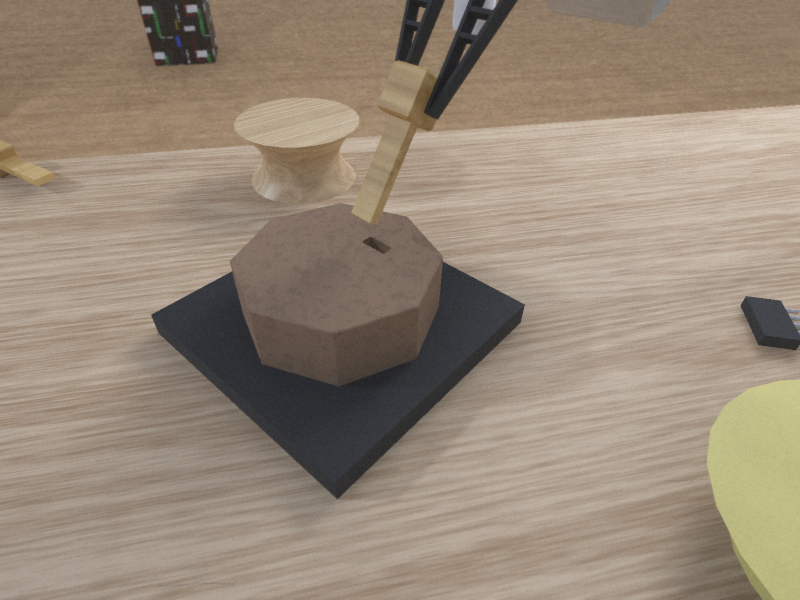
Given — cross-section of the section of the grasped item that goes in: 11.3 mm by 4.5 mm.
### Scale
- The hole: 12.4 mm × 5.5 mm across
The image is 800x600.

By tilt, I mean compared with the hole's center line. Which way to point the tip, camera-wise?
Away from the camera.
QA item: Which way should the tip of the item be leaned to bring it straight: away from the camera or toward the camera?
The tip should be leaned 25° away from the camera.
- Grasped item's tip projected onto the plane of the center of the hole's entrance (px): x=364, y=245
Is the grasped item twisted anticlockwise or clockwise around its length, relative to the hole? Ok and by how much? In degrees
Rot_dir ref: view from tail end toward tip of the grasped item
Clockwise, 4°
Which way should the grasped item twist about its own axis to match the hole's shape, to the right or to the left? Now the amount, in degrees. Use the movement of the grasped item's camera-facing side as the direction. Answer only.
Right, 4°
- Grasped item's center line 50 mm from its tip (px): x=414, y=94
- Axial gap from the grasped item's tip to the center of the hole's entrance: 12.4 mm
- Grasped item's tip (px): x=363, y=219
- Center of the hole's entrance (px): x=376, y=244
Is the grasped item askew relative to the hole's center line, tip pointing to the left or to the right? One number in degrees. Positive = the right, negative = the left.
-24
